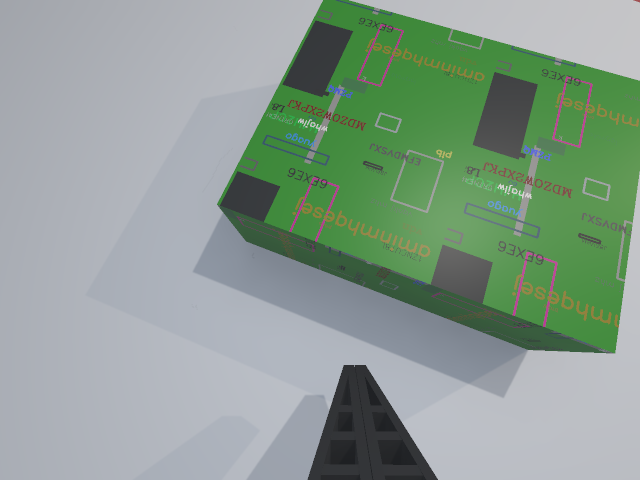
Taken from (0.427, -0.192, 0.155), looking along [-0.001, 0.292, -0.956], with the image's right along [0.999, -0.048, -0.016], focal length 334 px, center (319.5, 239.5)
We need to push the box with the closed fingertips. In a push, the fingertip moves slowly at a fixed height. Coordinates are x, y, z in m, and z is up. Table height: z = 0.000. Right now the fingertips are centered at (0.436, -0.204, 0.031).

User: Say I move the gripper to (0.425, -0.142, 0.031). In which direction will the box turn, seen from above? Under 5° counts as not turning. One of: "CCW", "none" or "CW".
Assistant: CW

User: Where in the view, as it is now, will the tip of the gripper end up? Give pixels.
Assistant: (315, 212)

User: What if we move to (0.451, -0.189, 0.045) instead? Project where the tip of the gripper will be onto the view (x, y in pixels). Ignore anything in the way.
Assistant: (401, 330)

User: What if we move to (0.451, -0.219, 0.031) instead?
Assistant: (403, 424)
